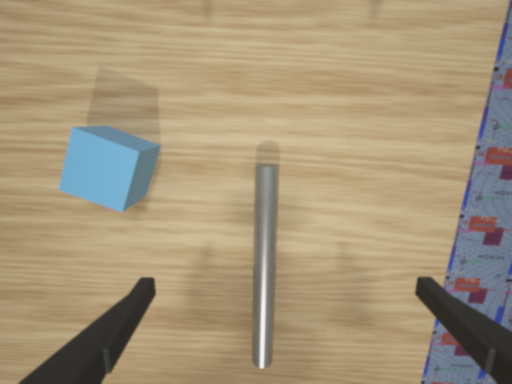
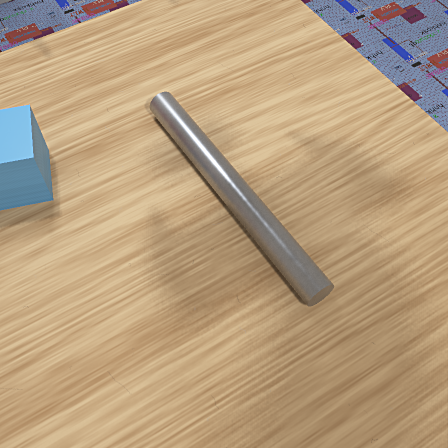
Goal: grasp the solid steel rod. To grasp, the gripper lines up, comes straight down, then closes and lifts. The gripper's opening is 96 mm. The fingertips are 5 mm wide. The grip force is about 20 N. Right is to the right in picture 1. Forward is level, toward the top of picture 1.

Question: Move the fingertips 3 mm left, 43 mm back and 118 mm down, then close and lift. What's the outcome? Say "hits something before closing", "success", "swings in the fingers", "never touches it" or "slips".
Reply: success

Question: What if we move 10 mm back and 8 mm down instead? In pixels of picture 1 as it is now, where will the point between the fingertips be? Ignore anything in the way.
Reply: (283, 296)

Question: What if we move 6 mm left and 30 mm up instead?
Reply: (271, 348)
